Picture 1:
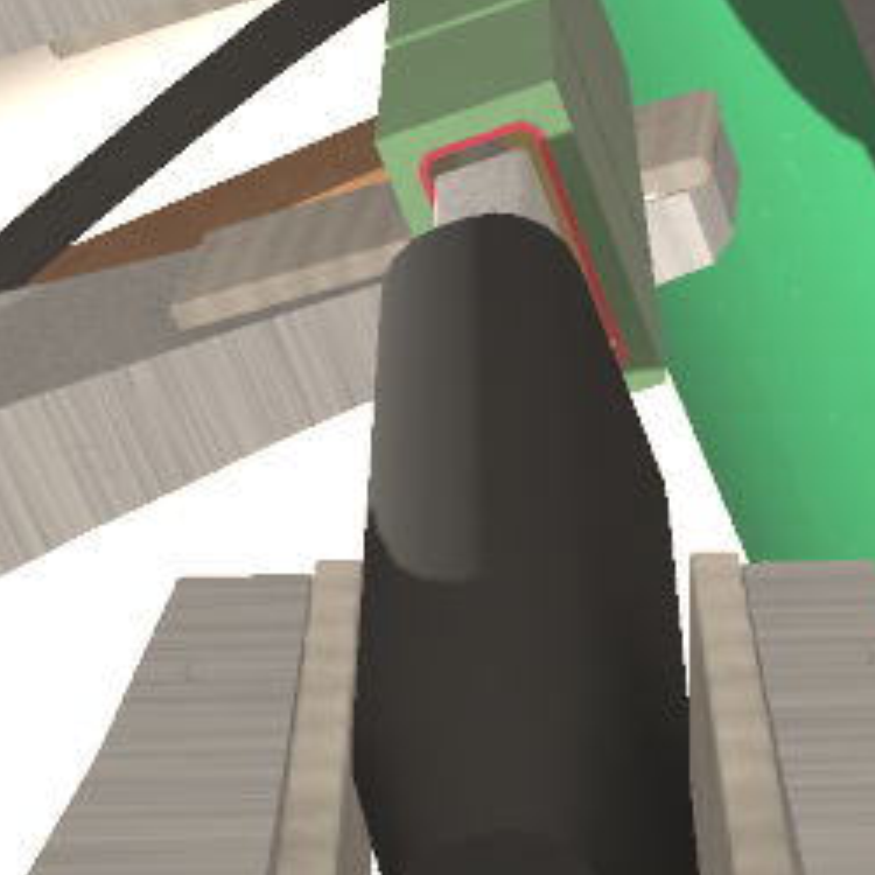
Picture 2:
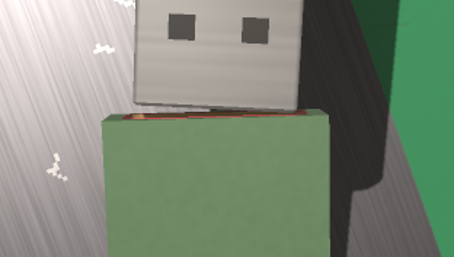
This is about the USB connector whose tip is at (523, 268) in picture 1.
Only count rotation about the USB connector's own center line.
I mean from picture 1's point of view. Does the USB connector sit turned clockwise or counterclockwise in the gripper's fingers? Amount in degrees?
counterclockwise, 19 degrees

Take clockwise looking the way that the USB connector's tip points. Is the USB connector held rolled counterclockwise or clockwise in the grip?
counterclockwise
